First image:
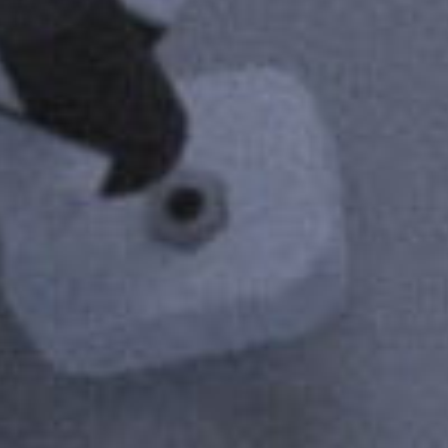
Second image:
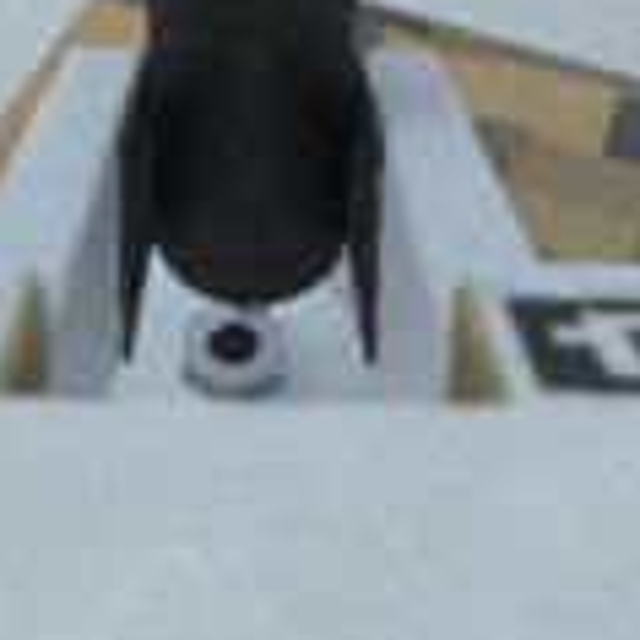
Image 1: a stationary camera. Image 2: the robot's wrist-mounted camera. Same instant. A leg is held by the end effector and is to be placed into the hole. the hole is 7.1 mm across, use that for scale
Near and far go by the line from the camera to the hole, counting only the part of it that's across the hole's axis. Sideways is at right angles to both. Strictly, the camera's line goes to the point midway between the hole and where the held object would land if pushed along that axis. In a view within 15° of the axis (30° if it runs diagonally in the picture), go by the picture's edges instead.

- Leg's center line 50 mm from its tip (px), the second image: [251, 23]
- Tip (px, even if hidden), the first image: [141, 175]

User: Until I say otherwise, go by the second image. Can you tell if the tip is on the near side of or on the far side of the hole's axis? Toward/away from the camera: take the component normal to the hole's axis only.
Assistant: Near side
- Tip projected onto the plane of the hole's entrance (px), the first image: [160, 209]

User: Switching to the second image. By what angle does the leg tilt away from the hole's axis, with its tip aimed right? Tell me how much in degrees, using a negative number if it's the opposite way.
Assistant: 1
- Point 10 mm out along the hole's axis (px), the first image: [170, 180]
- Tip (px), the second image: [250, 301]
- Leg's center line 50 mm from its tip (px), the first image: [67, 43]
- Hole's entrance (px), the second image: [233, 341]
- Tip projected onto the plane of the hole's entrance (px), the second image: [248, 363]
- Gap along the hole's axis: 14.6 mm
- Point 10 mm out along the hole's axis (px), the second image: [234, 299]

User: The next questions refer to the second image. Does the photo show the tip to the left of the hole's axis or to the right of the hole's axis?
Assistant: Right
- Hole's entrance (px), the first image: [183, 202]
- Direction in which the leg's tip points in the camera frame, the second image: [0.00, 0.68, 0.74]
